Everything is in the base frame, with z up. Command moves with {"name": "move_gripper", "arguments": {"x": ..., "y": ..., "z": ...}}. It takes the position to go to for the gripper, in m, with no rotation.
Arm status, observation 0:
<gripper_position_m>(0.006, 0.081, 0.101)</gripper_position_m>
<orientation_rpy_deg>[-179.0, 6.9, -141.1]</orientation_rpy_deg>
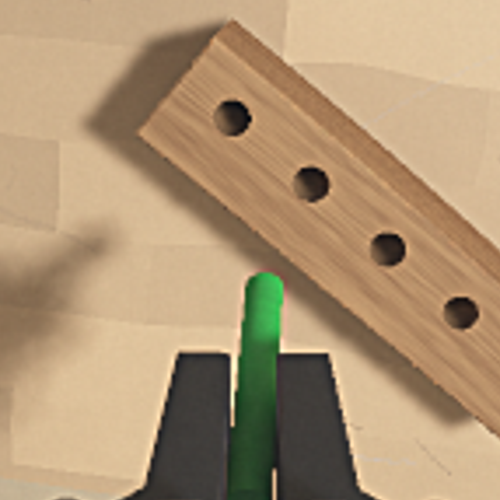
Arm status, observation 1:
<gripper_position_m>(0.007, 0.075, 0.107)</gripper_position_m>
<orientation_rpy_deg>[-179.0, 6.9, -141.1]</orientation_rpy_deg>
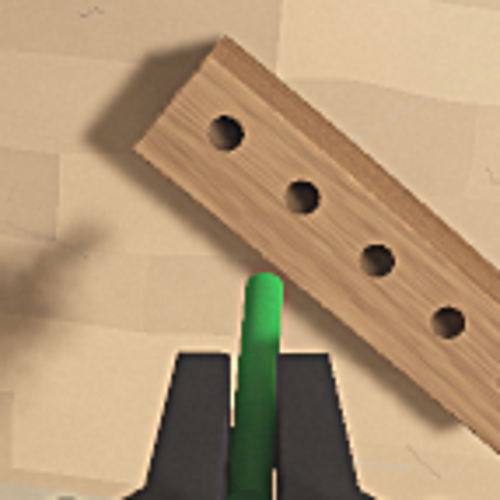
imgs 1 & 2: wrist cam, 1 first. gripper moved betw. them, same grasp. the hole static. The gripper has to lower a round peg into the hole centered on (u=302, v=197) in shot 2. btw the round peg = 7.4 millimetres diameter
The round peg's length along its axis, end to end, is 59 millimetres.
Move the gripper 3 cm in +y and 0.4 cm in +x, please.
{"name": "move_gripper", "arguments": {"x": 0.011, "y": 0.105, "z": 0.107}}
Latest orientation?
[-179.0, 6.9, -141.1]
